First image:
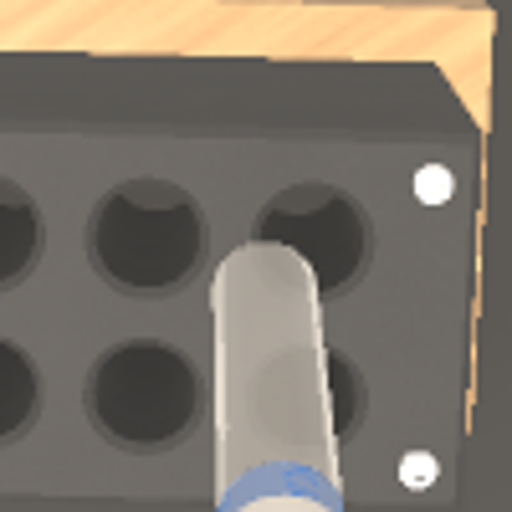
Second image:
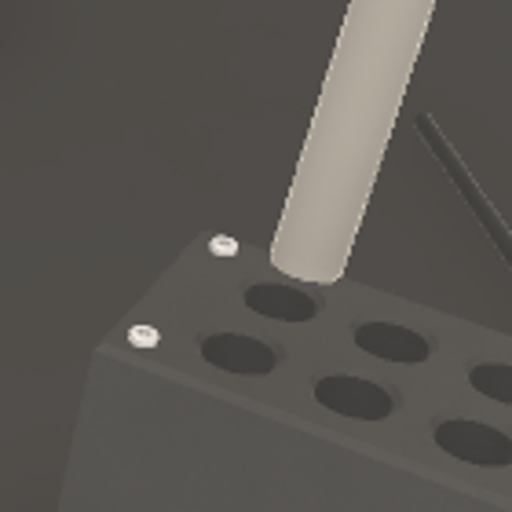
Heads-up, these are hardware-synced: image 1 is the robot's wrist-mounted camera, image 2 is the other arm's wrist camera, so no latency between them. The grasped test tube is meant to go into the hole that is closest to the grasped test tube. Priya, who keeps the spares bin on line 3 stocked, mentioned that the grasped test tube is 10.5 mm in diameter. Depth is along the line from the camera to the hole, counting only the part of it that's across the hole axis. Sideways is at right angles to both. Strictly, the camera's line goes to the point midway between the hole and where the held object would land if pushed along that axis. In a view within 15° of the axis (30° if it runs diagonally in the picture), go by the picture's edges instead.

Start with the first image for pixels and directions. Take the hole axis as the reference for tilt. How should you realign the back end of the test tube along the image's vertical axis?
Tilt it up
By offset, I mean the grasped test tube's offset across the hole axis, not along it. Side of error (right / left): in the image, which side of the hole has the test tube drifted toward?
Left
